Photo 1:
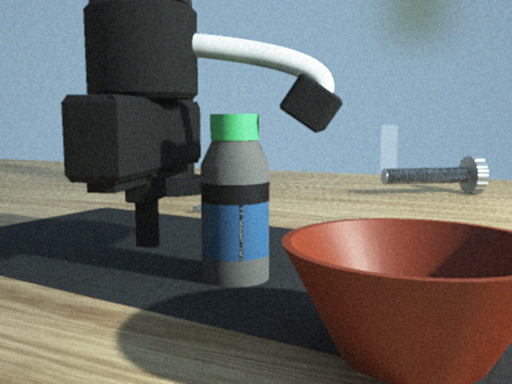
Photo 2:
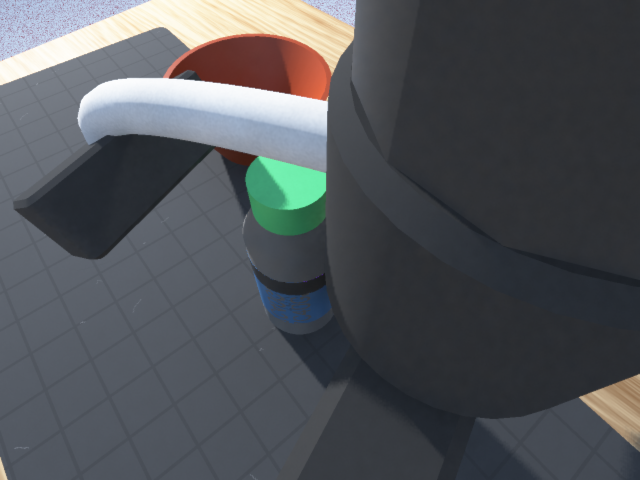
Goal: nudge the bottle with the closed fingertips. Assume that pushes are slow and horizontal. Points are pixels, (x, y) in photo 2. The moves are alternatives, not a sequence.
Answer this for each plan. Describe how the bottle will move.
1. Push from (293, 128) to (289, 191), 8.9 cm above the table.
It starts to tip over.
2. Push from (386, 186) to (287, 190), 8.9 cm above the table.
It starts to tip over.
